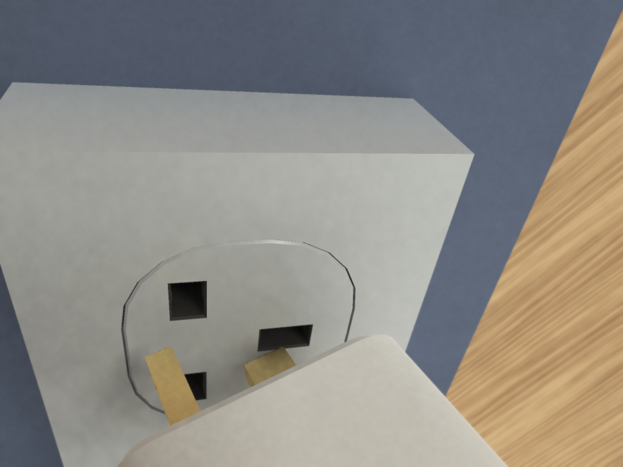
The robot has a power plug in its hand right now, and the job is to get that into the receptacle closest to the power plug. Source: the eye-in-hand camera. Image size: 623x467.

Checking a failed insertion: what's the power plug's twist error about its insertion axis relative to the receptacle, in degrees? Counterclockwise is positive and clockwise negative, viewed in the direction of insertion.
7°

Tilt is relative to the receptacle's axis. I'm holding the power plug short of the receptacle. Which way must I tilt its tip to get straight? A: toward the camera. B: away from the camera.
B

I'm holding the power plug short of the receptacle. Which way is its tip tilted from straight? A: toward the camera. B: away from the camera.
A

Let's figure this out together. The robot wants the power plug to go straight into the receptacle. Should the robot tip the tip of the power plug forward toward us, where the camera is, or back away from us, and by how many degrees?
Back away from us, 2 degrees.

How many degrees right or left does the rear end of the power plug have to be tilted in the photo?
16° left.

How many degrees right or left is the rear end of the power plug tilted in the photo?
16° right.

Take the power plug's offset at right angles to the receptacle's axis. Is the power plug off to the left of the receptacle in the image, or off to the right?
It's off to the left.

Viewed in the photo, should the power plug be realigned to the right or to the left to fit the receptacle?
Right

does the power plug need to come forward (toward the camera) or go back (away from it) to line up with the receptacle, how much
forward, 4.6 mm

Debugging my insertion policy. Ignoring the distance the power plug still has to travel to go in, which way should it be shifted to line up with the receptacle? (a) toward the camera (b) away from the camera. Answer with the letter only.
a

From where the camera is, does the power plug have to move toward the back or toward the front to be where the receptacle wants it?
front
